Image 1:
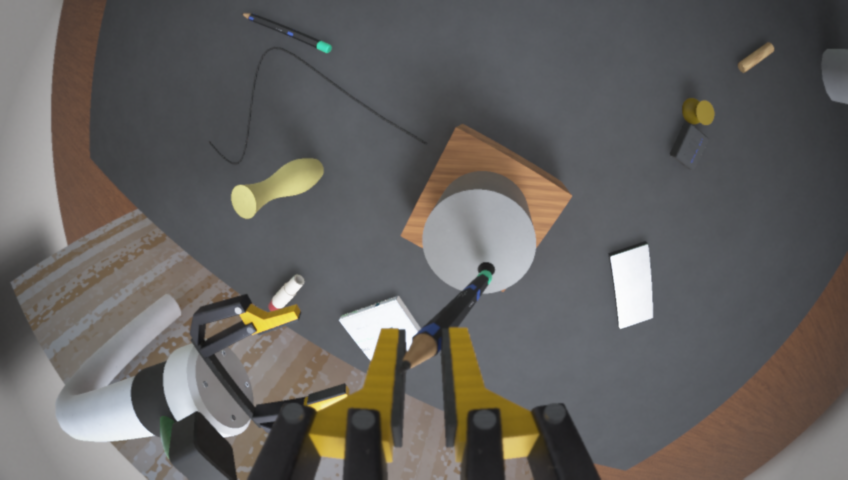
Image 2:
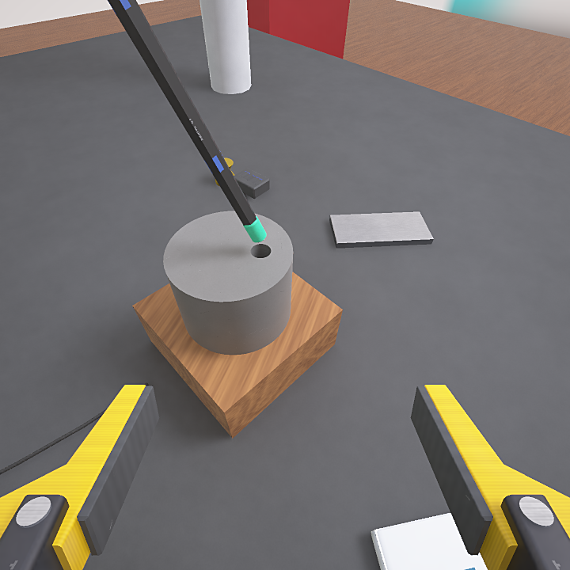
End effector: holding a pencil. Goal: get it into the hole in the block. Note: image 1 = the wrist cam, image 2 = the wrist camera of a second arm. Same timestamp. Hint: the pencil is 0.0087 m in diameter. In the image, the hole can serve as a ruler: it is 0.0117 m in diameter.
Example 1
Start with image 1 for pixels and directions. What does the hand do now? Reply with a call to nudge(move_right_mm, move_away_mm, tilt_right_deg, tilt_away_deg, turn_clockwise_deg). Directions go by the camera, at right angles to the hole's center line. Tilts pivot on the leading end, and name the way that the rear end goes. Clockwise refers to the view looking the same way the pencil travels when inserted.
nudge(0.0, 0.1, 7, 20, 0)
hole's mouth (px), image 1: [486, 269]
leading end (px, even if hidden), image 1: [485, 277]
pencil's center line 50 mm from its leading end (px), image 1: [470, 294]
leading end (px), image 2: [259, 238]
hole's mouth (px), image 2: [260, 250]
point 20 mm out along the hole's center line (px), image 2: [259, 223]
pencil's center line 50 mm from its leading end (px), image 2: [214, 159]
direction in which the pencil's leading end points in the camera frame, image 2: [0.35, 0.60, 0.71]
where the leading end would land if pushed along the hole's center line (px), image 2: [260, 250]
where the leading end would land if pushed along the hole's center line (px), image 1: [486, 269]
